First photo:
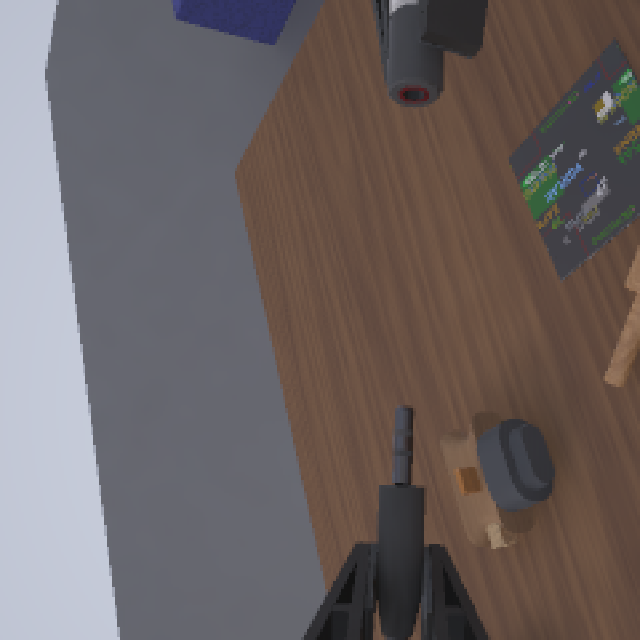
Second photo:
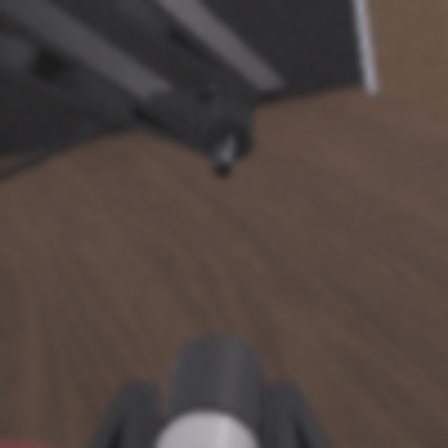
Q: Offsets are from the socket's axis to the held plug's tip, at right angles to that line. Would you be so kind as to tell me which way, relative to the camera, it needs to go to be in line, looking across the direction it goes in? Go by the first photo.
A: Away from the camera

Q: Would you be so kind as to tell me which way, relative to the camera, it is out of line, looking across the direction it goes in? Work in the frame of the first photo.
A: Toward the camera
